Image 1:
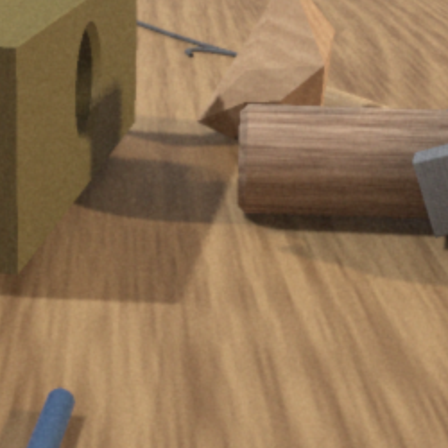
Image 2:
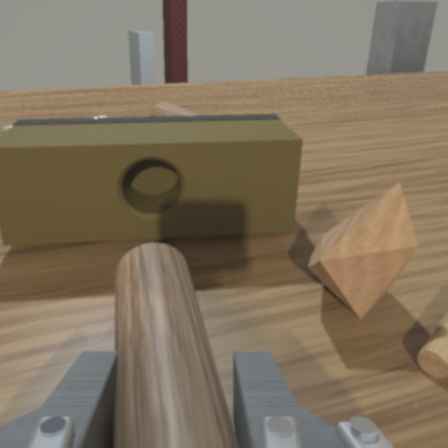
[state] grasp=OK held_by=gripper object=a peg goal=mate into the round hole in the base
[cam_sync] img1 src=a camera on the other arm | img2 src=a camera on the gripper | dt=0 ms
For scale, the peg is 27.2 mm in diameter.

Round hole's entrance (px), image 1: [88, 84]
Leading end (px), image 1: [238, 158]
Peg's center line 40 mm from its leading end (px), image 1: [400, 163]
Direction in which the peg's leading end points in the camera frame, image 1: [-1.00, -0.03, 0.07]
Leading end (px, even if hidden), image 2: [151, 271]
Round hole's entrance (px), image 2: [151, 189]
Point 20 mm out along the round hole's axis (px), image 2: [151, 209]
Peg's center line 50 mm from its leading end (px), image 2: [167, 387]
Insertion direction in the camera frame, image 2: [-0.09, -0.35, 0.93]
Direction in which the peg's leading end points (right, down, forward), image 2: [-0.18, -0.34, 0.92]
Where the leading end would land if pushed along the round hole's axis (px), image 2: [152, 221]
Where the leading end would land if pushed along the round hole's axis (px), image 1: [88, 148]

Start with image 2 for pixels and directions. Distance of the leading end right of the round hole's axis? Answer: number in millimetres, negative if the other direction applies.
0.9

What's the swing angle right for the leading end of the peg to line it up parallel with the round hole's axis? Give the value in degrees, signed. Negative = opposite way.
5

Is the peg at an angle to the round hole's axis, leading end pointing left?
Yes

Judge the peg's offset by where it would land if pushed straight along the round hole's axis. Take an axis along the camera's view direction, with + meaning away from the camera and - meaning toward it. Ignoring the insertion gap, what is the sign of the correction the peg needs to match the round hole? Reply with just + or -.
-

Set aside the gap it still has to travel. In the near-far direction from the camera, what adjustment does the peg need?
Move it nearer the camera.

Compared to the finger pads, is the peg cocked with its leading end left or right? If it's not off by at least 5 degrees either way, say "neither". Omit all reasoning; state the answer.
Left
